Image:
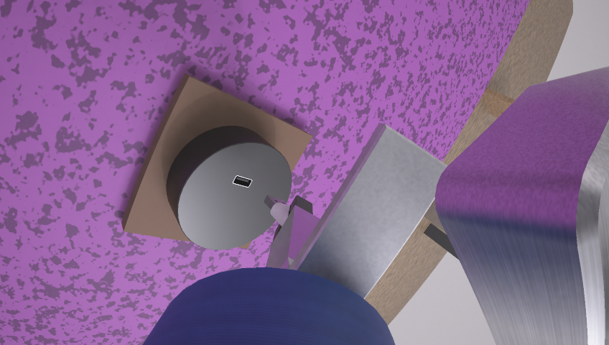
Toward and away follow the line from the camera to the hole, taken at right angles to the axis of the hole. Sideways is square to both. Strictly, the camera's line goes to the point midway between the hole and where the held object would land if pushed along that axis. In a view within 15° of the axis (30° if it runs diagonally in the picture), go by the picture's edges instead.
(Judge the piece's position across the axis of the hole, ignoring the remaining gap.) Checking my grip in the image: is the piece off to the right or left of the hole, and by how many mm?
Right, 6.0 mm
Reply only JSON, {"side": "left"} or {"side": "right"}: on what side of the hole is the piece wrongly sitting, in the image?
{"side": "right"}
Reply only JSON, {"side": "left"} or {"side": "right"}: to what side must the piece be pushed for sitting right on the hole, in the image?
{"side": "left"}
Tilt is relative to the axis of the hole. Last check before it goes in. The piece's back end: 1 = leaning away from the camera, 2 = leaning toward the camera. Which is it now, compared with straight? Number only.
2
